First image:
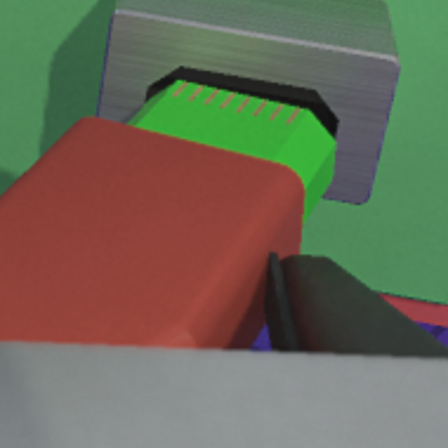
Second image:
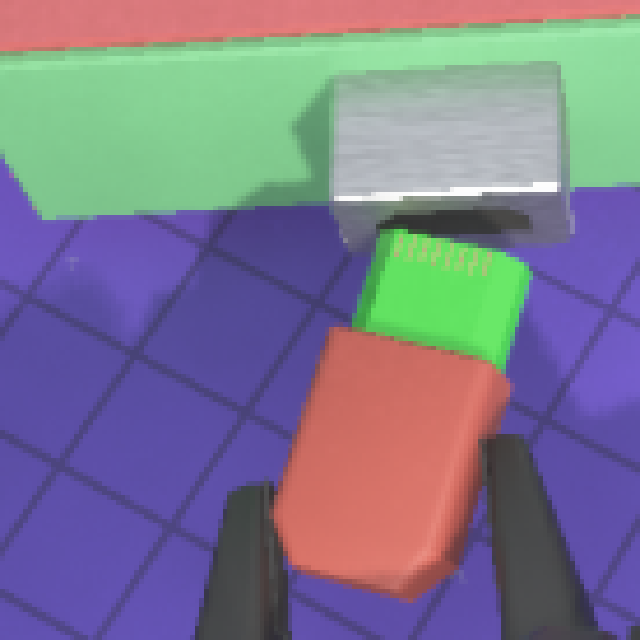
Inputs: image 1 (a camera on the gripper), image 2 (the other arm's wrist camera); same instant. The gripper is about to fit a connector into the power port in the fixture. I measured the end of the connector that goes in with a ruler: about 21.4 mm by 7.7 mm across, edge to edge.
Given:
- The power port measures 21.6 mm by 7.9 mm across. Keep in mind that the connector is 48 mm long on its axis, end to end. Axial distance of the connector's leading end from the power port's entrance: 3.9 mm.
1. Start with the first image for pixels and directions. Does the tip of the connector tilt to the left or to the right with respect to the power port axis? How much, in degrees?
19° right
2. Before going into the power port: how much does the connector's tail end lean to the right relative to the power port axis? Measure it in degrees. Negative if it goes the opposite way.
-19
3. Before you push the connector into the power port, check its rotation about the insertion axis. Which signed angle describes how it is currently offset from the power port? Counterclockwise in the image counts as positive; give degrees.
+6°
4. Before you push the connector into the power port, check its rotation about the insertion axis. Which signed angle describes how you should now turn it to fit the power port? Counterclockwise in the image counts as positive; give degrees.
-6°
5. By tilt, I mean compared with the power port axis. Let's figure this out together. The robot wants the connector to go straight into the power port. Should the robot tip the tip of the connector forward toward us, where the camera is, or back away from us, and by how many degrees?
Back away from us, 6 degrees.
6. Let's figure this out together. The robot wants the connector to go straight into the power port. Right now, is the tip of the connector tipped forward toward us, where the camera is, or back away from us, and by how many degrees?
Forward toward us, 6 degrees.
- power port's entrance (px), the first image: (241, 110)
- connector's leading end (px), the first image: (241, 124)
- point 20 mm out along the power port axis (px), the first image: (235, 191)
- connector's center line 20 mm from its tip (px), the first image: (167, 217)
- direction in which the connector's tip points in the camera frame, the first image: [0.45, -0.41, 0.80]
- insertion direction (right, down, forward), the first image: [0.13, -0.35, 0.93]
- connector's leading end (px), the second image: (454, 248)
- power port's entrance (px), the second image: (453, 222)
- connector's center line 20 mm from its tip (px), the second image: (412, 384)
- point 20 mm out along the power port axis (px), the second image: (454, 355)
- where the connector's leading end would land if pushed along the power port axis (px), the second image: (454, 222)
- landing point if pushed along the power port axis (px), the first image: (242, 110)
